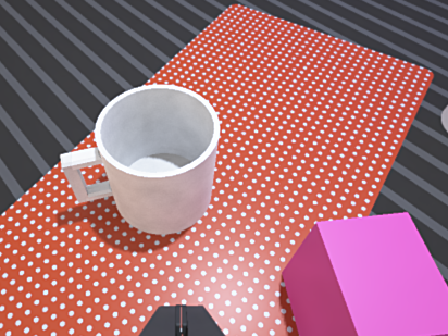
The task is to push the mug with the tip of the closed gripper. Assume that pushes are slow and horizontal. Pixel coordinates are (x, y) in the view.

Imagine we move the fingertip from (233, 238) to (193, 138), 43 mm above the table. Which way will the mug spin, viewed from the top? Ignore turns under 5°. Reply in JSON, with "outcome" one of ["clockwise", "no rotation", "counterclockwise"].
{"outcome": "counterclockwise"}
